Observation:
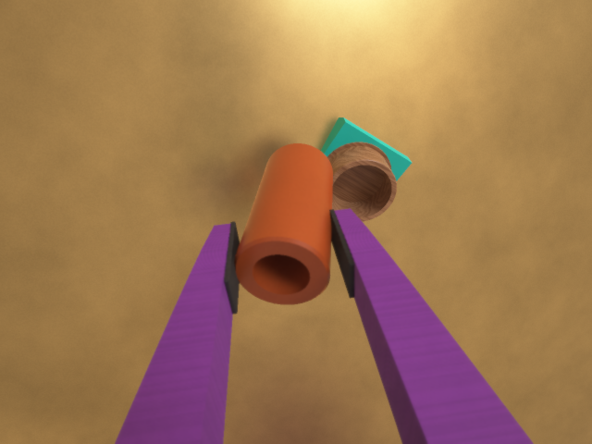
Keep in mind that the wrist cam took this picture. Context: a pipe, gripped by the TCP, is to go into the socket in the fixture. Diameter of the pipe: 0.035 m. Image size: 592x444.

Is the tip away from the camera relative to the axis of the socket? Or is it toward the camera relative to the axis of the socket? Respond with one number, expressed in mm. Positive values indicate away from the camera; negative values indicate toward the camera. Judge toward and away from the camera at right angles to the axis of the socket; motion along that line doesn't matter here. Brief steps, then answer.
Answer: Tip at (299, 174), socket at (361, 192)
Gap along the axis ≈ 11.5 mm
Pushed straight in, it lands at (298, 165)
Its miss has a component of 42.3 px toward the camera
Scale that way ≈ 1.57 px/mm
Offset = 42.3 / 1.57 = 26.9 mm
Answer: -26.9
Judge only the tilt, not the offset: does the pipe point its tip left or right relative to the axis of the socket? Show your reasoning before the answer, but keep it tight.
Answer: Tip at (299, 174)
50 mm back along its center line: (288, 237)
If it were straight, that would be at (303, 230)
The difference has a component of 17.1 px left
At about 2.47 px/mm, that's 17.1 / 2.47 = 6.9 mm
Its back end leans asin(6.9 / 50) = 8° that way, so its tip points right
Answer: right
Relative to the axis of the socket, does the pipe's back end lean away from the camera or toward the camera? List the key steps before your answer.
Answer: Tip at (299, 174)
50 mm back along its center line: (288, 237)
If it were straight, that would be at (303, 230)
The difference has a component of 4.0 px away from the camera
At about 2.04 px/mm, that's 4.0 / 2.04 = 2.0 mm
Its back end leans asin(2.0 / 50) = 2° that way, so its tip points toward the camera
Answer: away
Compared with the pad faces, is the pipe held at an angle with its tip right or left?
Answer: right
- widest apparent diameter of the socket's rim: 62 px
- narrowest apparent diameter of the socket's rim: 52 px
